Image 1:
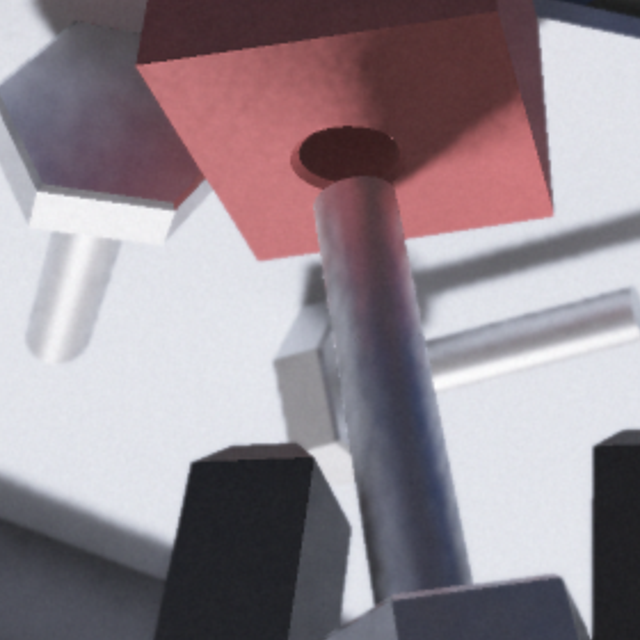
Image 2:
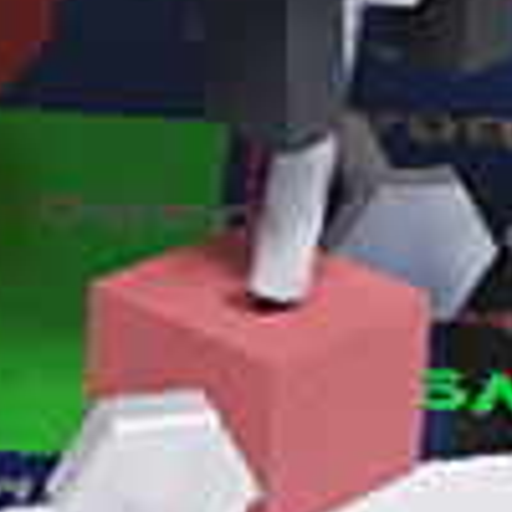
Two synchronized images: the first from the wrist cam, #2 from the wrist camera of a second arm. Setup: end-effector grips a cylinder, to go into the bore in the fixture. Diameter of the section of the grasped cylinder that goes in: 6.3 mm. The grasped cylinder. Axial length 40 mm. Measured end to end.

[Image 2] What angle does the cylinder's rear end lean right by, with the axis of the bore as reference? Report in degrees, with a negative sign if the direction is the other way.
+7
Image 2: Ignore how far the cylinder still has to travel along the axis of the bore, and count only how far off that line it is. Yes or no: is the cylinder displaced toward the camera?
Yes
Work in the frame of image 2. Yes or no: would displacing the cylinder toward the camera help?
No
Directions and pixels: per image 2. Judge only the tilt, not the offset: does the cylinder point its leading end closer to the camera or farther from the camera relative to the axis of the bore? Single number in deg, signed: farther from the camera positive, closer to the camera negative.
-7
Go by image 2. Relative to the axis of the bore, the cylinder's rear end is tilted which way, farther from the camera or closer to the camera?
Farther
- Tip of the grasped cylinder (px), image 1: (355, 201)
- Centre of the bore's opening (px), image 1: (349, 160)
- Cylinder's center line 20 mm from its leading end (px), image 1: (396, 437)
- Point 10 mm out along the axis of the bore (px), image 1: (344, 273)
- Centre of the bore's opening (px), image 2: (259, 296)
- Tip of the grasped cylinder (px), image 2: (278, 289)
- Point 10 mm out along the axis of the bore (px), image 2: (264, 210)
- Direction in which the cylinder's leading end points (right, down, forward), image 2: [-0.18, 0.97, 0.14]
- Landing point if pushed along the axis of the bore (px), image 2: (277, 305)
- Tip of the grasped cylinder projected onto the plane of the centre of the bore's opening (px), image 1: (355, 181)
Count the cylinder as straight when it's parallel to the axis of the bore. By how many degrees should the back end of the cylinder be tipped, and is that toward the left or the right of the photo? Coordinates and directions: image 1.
9°, toward the left.
